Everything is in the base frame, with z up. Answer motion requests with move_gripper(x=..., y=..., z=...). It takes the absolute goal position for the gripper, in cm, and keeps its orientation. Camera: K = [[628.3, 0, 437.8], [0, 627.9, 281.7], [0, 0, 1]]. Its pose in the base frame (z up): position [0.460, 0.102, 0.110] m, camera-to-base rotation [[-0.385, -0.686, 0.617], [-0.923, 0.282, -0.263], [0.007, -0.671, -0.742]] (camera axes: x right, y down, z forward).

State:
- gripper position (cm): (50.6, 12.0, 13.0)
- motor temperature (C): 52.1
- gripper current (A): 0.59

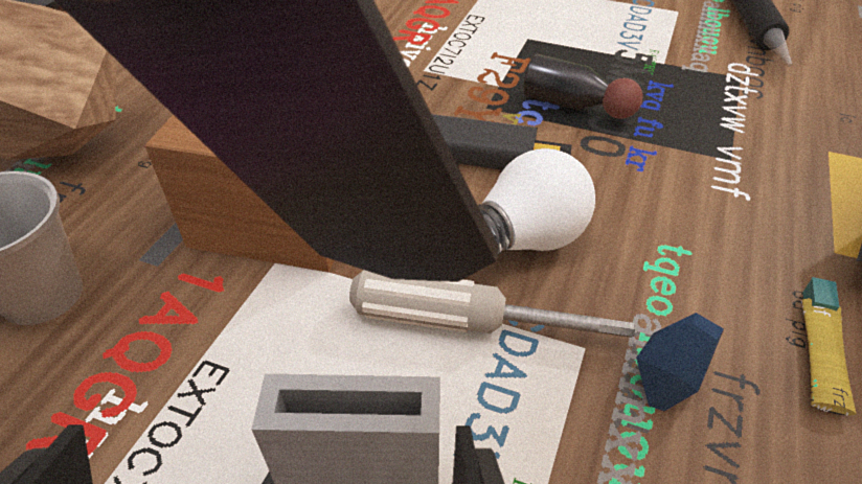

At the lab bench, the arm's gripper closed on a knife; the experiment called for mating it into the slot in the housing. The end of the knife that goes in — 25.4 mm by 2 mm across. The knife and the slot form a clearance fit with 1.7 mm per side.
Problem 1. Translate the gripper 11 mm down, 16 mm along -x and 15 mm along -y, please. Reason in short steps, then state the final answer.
Now at (50.6, 12.0, 13.0)
Move by (-1.6, -1.5, -1.1)
x: 50.6 - 1.6 = 49.0
y: 12.0 - 1.5 = 10.5
z: 13.0 - 1.1 = 11.9
Final answer: move_gripper(x=49.0, y=10.5, z=11.9)
